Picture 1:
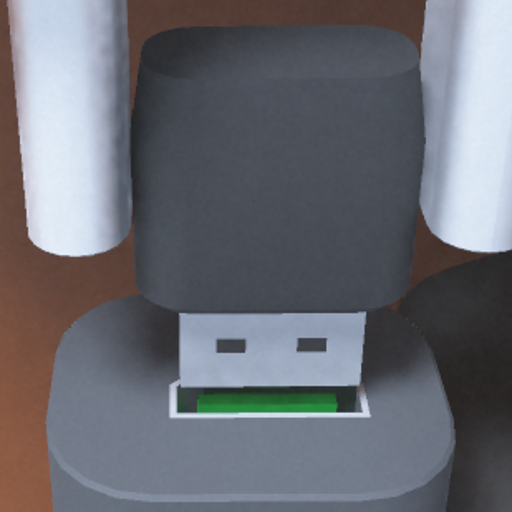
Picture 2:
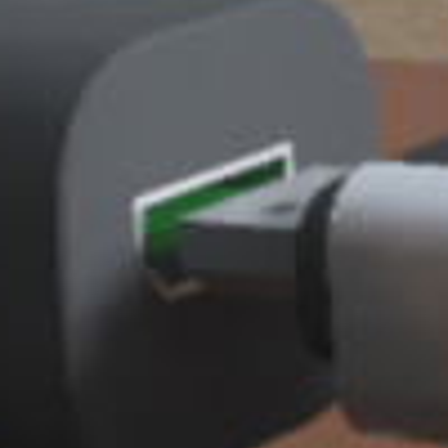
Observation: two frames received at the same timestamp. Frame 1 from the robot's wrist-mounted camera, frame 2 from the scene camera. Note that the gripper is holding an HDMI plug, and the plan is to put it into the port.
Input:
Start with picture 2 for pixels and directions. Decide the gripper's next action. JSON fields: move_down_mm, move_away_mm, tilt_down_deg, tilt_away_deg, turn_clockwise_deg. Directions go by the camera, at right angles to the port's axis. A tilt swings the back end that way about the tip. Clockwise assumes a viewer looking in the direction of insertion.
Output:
{"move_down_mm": -0.2, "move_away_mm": -0.1, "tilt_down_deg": 0, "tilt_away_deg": 0, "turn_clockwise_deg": 0}
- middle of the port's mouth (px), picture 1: (267,391)
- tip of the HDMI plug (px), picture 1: (267,370)
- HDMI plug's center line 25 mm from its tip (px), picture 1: (277,87)
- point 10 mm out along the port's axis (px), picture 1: (271,290)
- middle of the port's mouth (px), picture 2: (217,224)
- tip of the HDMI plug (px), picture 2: (247,231)
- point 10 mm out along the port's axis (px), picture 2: (371,238)
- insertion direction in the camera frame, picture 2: [-0.80, -0.10, 0.60]
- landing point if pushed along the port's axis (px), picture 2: (217,228)
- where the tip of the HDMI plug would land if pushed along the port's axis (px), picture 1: (267,389)
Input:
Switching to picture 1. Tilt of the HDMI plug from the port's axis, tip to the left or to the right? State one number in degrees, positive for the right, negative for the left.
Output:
0
